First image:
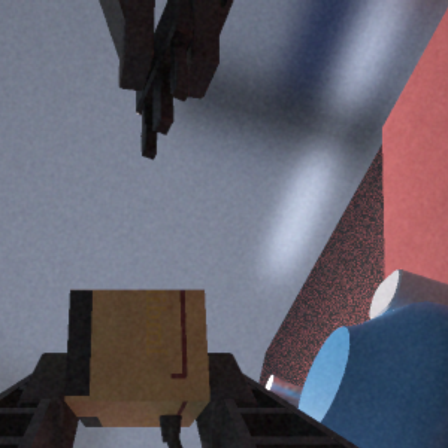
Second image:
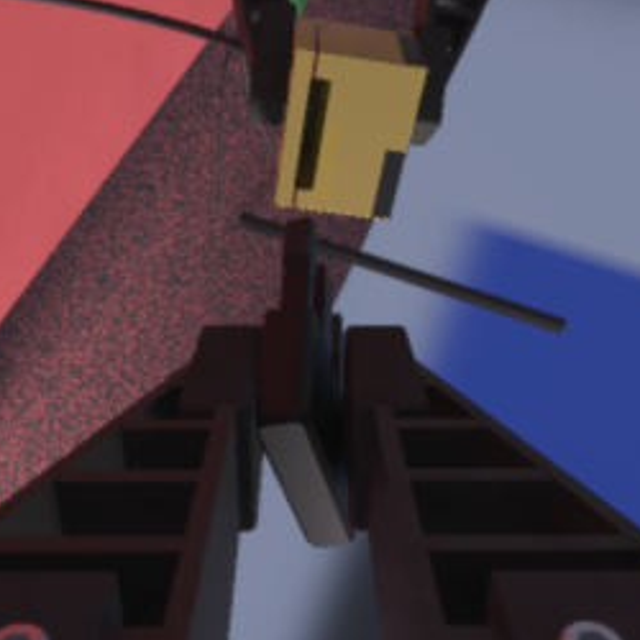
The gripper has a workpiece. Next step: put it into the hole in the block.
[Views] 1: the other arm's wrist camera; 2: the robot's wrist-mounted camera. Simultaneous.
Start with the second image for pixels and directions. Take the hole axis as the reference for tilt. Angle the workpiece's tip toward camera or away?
away
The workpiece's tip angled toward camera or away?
toward
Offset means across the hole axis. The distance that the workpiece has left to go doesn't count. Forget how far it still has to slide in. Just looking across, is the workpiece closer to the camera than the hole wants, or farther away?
closer
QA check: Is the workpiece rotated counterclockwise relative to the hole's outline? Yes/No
Yes
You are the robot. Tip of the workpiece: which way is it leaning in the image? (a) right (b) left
a
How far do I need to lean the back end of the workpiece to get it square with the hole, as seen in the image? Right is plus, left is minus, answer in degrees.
2.3°
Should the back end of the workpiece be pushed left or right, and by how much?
Right, 2.3°
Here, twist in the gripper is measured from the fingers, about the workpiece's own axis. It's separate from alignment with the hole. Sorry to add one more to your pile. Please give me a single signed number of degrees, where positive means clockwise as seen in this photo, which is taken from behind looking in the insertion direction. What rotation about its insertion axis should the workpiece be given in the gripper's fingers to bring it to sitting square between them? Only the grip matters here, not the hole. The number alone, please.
13.9
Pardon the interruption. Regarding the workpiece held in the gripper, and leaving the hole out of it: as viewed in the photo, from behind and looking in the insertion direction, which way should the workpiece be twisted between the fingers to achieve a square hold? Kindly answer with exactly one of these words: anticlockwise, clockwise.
clockwise
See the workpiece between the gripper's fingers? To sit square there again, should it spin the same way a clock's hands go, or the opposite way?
It should spin the same way as a clock's hands, by 13.9°.
